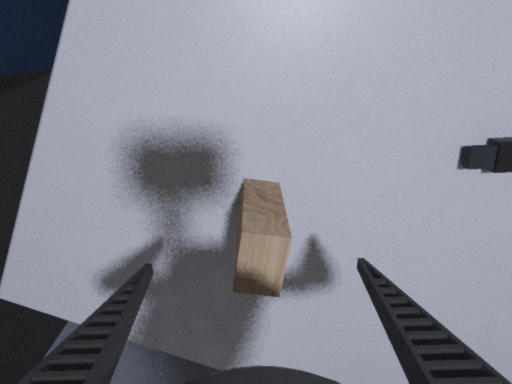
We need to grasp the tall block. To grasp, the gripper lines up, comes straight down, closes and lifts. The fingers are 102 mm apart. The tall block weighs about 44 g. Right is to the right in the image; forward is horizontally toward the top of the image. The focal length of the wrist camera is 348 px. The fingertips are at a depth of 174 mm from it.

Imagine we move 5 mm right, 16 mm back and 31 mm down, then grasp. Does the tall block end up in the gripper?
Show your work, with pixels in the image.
Open fingertips: (177, 261) and (347, 257)
Their height above the table: 54 mm
Way in: clear.
The fingers overlap it by 26 mm from their tips.
Width at the pads: 26 mm
Once gripped, the pads press on it head-on.
Weight: about 44 g
Center of mass: (259, 229), 13 mm horizontally from the middle of where it's gripped
The pads can hold that.
Answer: Yes

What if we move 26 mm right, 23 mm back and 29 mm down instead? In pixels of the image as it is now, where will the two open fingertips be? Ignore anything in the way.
(212, 272) and (381, 268)

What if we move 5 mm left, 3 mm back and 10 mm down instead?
(149, 261) and (341, 257)

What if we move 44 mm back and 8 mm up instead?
(158, 348) and (352, 343)

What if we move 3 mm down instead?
(154, 264) and (355, 259)
